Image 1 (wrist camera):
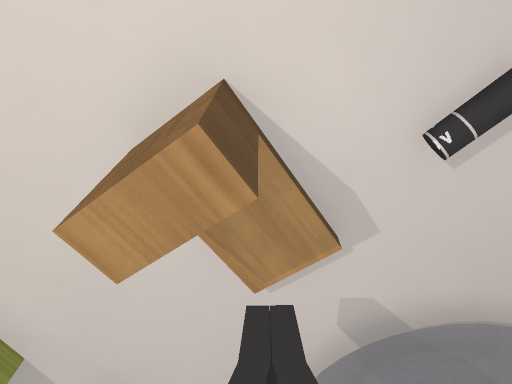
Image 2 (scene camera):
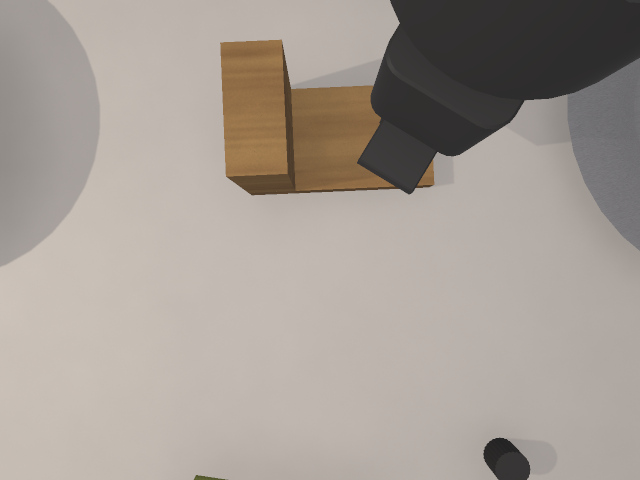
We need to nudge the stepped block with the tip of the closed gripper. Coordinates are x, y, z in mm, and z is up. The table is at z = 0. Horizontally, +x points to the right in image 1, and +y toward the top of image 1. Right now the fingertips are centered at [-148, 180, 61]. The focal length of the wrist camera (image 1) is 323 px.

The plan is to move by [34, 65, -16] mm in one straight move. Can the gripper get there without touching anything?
Yes.
